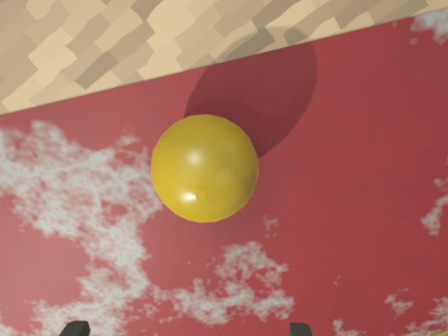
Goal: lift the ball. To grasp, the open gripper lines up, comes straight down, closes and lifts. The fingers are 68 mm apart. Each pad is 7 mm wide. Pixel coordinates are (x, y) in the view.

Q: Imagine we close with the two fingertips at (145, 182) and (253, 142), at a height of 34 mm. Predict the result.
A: It's held firmly, and lifts cleanly.
